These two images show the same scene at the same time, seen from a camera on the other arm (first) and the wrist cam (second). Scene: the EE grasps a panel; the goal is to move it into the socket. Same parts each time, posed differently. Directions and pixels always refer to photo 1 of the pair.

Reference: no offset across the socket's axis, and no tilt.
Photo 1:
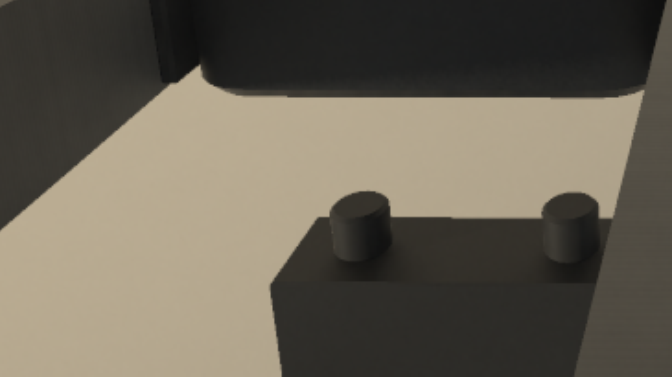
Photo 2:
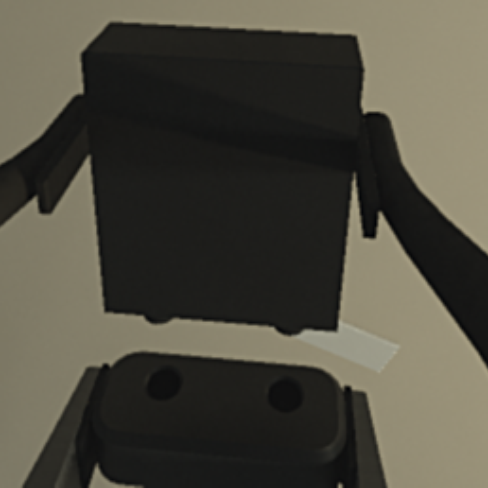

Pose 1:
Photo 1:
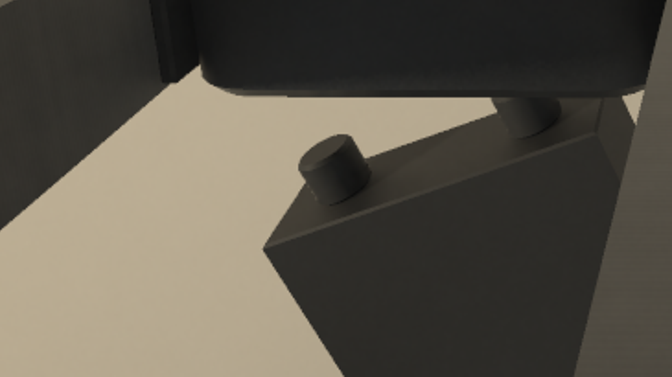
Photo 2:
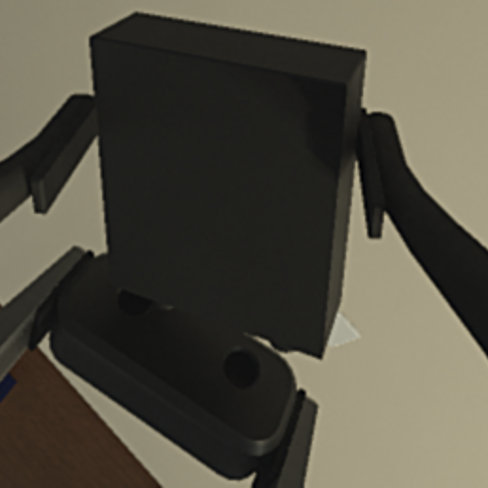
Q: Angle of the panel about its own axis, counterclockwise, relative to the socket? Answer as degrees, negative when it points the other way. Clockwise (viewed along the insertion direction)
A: 0
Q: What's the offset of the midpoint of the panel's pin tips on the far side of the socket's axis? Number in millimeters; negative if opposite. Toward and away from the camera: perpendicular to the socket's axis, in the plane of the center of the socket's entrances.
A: +4
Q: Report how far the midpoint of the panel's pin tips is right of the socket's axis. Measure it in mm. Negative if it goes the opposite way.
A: -5
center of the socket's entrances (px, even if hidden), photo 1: (452, 54)
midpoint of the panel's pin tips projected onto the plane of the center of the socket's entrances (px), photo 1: (412, 49)

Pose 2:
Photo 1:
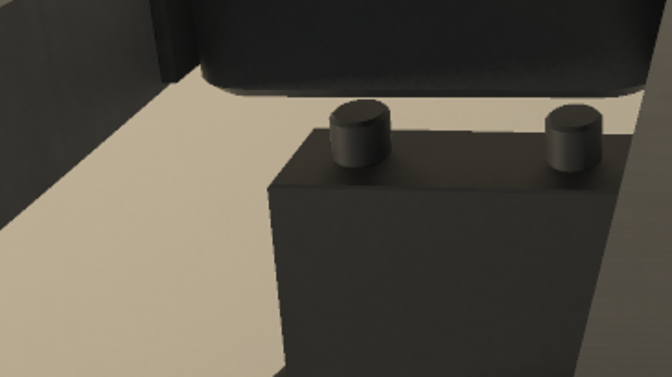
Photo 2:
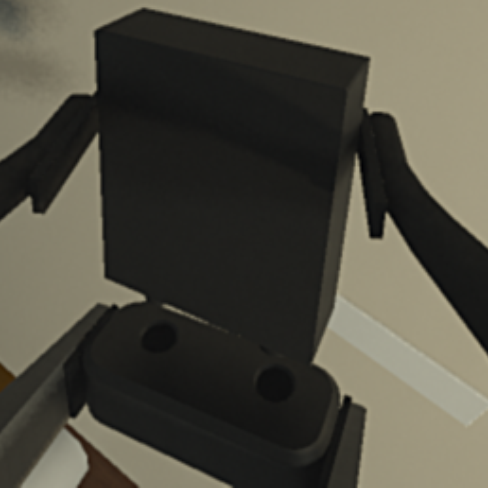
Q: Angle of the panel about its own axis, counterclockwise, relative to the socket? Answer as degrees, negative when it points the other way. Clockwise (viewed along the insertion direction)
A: -1
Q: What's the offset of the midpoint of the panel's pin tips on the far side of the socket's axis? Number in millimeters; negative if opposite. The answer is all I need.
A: +2
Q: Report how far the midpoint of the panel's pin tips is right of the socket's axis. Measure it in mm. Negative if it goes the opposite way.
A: +1
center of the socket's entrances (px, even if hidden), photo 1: (452, 54)
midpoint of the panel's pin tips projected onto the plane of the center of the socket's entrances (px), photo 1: (461, 48)
